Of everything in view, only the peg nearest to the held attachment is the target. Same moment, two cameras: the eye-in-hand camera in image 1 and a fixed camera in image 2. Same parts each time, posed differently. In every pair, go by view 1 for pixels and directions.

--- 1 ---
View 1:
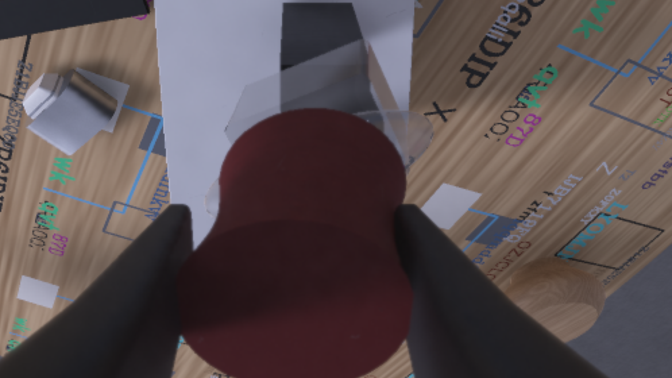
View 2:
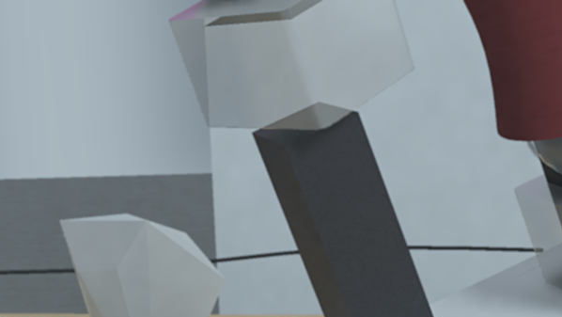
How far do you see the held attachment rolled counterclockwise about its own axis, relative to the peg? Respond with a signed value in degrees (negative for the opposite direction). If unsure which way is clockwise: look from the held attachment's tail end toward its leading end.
24.9
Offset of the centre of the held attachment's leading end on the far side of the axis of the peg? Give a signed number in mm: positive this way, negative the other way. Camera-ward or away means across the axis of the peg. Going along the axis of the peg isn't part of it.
2.1
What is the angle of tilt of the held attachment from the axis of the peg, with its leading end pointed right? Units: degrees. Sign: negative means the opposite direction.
6.3
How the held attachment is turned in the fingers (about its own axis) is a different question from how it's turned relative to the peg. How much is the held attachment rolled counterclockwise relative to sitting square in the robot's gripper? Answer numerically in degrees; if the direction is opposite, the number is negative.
25.2
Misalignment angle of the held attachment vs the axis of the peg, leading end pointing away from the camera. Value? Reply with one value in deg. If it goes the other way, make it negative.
-0.1
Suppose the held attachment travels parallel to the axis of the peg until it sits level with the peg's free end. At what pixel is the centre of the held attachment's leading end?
[323, 102]

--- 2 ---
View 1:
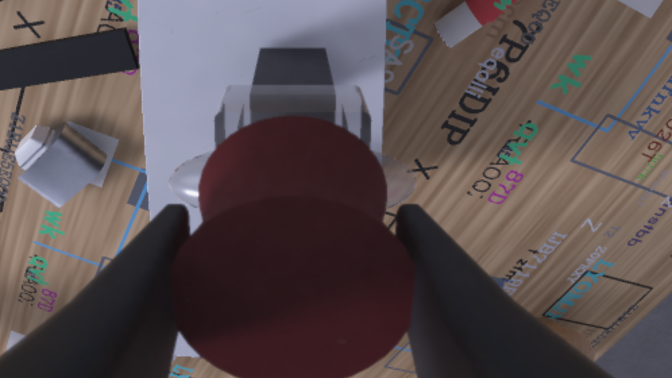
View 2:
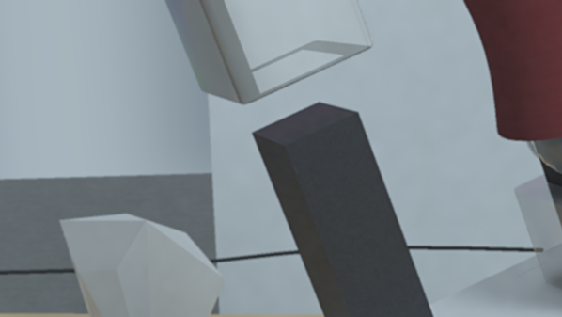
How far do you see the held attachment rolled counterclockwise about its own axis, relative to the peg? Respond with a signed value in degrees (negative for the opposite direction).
0.0
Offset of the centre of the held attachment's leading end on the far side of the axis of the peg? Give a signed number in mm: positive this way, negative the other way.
0.0
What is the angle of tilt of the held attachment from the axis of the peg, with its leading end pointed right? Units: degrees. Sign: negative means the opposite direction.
0.0
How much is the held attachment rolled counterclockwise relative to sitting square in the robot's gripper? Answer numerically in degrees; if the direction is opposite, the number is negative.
0.0
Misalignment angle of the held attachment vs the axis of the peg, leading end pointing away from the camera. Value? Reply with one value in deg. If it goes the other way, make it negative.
0.0
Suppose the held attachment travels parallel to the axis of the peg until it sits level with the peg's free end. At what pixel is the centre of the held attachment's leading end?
[292, 122]
